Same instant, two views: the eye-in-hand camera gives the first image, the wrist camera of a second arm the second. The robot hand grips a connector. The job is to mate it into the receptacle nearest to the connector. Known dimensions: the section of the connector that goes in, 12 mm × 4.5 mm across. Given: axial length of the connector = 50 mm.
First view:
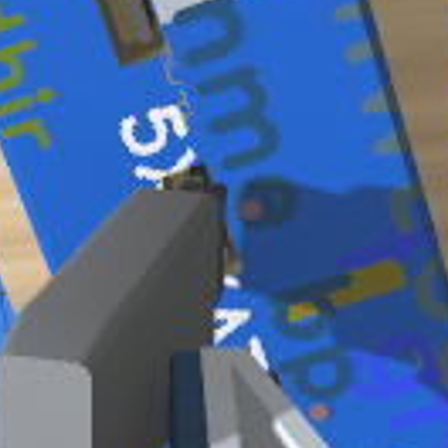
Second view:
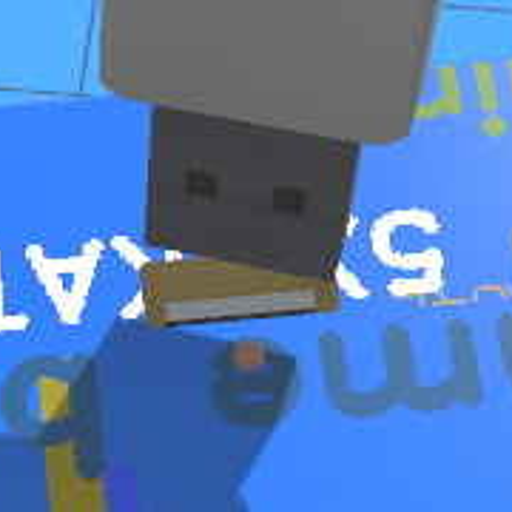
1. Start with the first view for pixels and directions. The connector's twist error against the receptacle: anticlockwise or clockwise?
The twist error is clockwise.

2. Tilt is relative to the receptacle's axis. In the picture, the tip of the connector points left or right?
right

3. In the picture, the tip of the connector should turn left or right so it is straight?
left

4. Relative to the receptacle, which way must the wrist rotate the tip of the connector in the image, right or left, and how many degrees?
Left, 15 degrees
